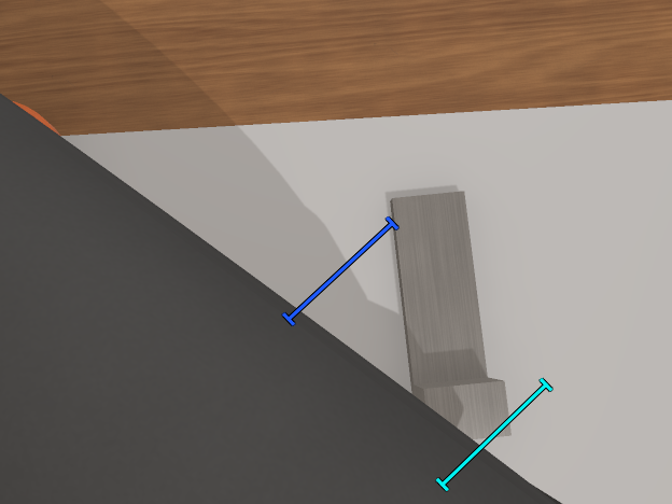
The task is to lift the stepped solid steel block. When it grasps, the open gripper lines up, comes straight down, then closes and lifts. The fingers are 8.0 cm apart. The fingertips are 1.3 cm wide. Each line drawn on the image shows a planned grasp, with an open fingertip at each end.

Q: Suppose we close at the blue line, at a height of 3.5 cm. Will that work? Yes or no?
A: No
